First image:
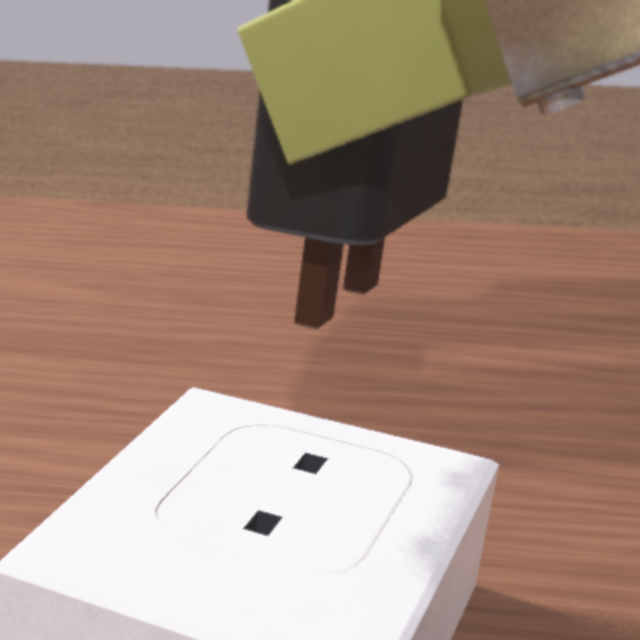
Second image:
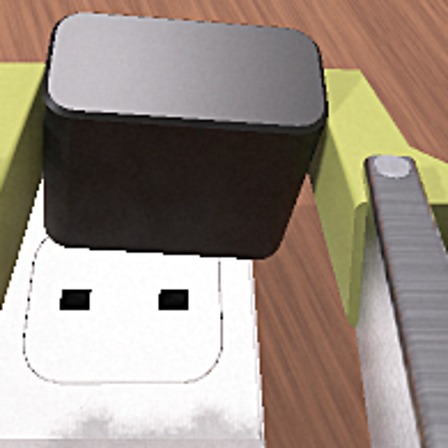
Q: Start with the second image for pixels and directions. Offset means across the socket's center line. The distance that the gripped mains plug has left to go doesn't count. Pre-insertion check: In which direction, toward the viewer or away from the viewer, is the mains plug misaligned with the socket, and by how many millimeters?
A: Toward the viewer, 3.3 mm
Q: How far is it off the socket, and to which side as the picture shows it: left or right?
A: 7.2 mm to the right
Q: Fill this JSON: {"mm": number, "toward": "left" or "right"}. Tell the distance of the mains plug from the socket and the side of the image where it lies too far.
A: {"mm": 7.2, "toward": "right"}
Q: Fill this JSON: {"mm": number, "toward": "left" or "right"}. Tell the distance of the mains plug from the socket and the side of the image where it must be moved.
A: {"mm": 7.2, "toward": "left"}
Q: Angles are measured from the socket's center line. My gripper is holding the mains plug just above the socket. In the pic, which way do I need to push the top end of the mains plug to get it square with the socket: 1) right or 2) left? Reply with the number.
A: 2
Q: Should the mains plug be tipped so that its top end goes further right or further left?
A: left
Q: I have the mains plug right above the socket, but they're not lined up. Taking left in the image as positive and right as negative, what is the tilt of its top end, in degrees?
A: -5°
